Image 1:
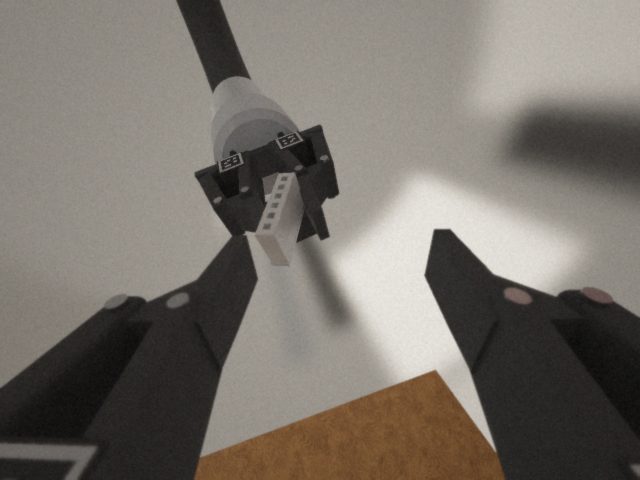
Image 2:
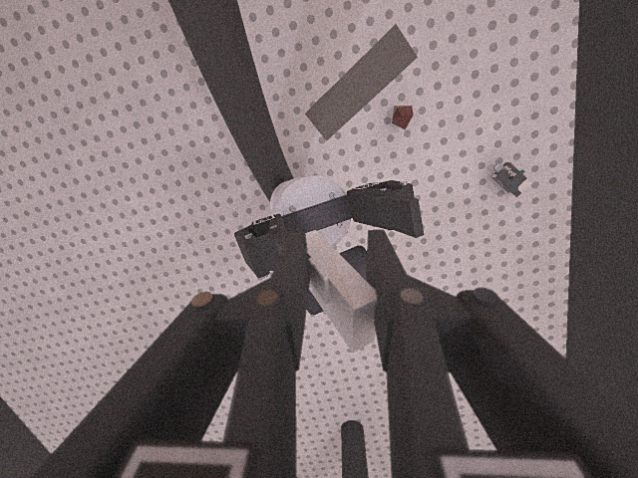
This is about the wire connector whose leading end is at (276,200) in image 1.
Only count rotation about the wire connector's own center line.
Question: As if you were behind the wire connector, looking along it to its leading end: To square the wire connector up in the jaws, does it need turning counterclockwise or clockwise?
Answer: Clockwise
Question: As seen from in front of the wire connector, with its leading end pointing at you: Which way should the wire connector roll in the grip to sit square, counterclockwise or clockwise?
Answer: Counterclockwise
